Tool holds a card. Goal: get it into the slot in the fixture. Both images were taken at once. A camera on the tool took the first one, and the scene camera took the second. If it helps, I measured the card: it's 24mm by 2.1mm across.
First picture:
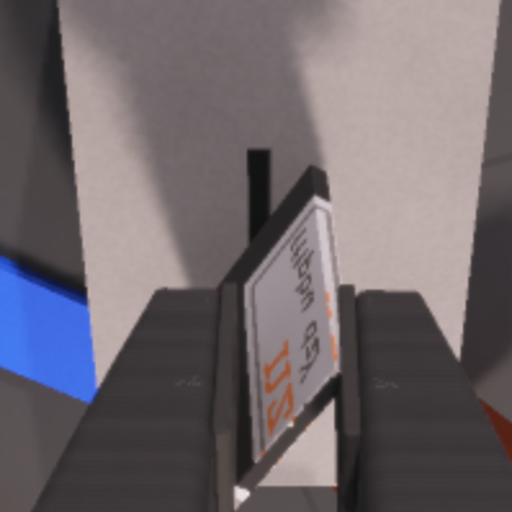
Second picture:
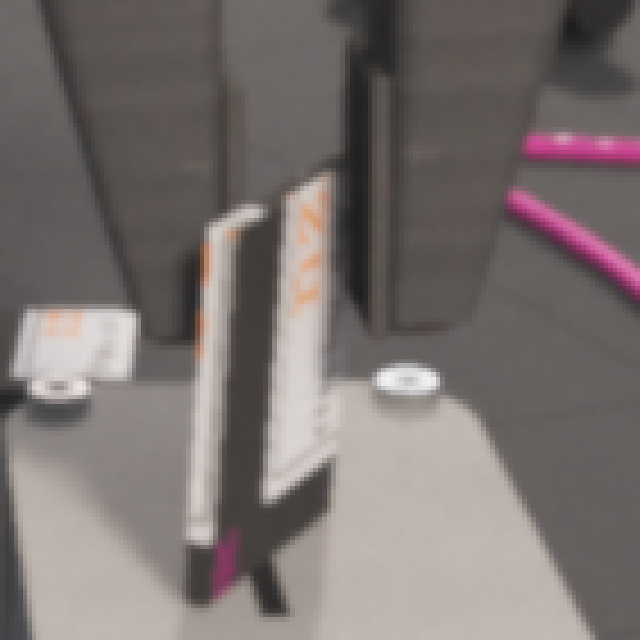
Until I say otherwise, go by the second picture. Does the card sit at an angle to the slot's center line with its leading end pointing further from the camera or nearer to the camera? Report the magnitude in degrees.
1° further
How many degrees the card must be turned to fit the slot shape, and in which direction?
32° counterclockwise
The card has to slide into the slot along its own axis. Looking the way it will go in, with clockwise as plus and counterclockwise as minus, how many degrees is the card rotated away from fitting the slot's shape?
+32°
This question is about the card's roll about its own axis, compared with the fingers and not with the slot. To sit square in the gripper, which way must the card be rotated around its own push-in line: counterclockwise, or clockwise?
It must be rotated counterclockwise, by 32 degrees.
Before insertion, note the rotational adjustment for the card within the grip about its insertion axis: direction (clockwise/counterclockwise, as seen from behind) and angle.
Counterclockwise, 32°
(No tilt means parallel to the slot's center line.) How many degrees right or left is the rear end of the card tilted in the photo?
2° right.
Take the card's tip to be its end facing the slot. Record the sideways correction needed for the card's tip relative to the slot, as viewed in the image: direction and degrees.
Right, 2°
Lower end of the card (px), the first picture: (259, 243)
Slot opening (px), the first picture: (259, 241)
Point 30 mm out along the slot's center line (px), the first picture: (262, 430)
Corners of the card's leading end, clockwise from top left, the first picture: (310, 162), (326, 170), (212, 318), (197, 311)
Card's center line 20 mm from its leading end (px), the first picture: (268, 367)
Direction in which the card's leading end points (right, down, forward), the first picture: [-0.06, -0.68, 0.73]
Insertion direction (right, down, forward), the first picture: [-0.03, -0.67, 0.75]
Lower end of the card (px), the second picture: (258, 557)
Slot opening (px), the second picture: (258, 559)
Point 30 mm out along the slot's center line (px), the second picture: (270, 214)
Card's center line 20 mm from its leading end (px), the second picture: (276, 332)
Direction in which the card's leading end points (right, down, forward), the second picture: [0.01, 0.91, 0.42]
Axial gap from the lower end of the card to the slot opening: 0 mm
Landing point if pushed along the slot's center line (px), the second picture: (258, 560)
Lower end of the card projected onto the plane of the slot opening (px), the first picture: (259, 242)
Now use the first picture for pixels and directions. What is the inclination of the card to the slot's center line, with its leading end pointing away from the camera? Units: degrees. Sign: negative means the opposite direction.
-1
